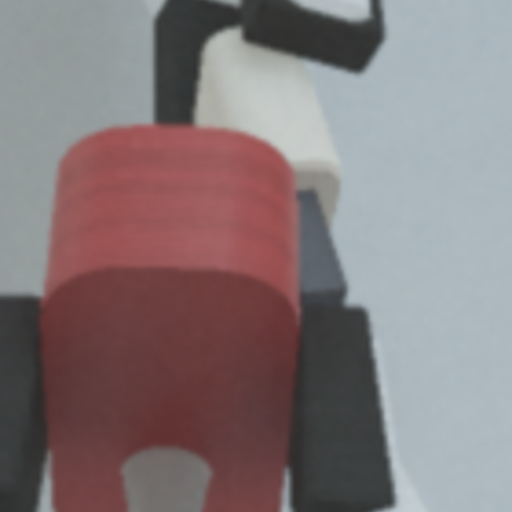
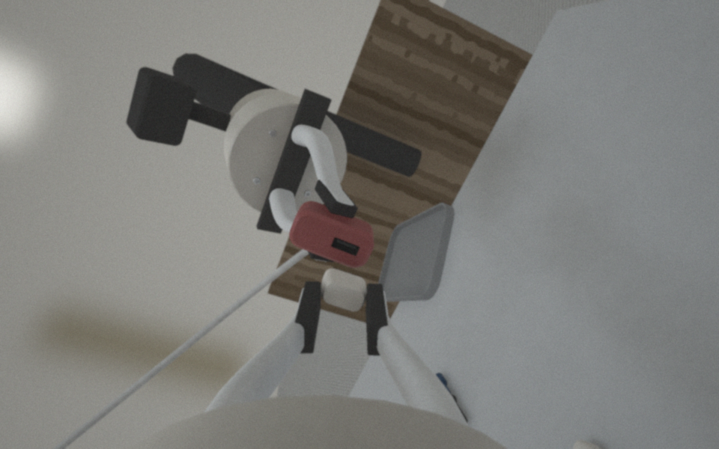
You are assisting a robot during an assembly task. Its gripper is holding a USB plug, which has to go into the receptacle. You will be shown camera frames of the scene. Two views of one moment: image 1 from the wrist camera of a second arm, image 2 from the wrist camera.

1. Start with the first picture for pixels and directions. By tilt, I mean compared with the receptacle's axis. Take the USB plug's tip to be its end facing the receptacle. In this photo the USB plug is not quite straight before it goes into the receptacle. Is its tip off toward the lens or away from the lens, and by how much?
Away from the lens, 3.5°
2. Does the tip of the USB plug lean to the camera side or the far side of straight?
It leans to the far side, by 3.5°.
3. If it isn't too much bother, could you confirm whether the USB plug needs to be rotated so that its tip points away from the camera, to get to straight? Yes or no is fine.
No
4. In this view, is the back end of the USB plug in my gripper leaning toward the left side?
Yes
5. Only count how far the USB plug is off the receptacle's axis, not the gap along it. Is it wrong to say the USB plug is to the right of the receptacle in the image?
No
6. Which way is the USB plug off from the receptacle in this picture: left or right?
right
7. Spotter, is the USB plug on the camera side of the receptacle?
No
